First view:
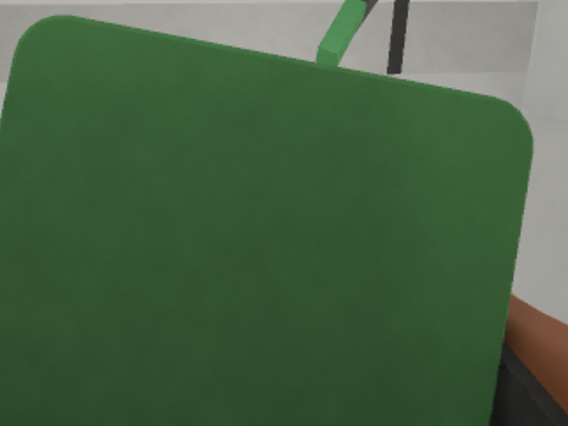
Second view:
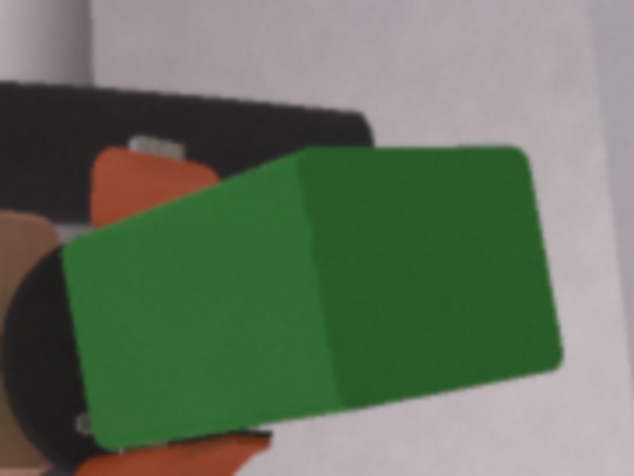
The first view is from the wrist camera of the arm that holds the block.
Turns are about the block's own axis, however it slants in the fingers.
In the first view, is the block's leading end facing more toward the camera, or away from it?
Away
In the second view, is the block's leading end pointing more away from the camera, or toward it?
Toward
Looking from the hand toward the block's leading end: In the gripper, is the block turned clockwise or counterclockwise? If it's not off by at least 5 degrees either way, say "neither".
Clockwise
